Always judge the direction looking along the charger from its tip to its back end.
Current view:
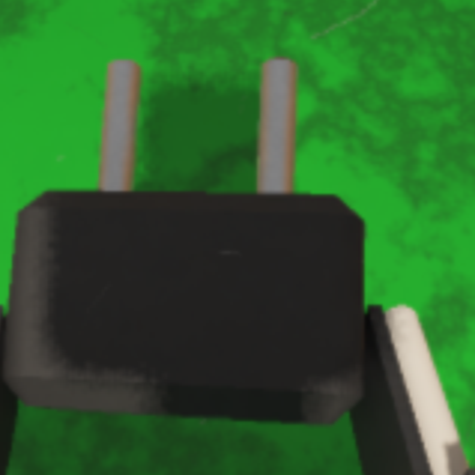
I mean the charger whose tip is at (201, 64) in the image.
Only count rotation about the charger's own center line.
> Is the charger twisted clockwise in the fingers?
Yes

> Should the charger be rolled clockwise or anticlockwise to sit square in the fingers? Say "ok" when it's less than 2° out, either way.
Anticlockwise
